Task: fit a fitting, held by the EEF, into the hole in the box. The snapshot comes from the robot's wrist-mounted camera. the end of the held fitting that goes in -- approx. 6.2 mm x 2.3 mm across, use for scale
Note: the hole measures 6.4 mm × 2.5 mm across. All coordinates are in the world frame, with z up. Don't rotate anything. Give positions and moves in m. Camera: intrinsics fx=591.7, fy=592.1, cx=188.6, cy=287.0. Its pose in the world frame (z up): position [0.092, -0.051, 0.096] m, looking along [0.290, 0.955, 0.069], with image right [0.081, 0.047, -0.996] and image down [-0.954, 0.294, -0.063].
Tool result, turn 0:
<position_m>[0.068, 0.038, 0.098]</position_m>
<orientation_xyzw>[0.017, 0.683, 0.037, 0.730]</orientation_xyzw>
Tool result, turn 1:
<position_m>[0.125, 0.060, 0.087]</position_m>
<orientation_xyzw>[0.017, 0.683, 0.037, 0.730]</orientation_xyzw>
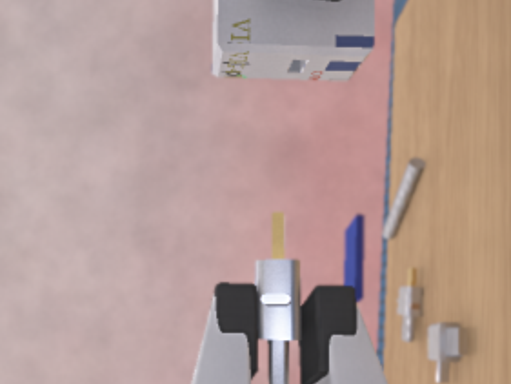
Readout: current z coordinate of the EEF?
0.087 m
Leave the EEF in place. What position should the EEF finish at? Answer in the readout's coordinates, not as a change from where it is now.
[0.125, 0.060, 0.087]
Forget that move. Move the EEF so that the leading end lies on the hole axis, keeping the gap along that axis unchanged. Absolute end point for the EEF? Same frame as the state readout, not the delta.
[0.125, 0.060, 0.084]
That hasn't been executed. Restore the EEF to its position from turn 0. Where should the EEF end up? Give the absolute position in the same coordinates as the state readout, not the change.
[0.068, 0.038, 0.098]
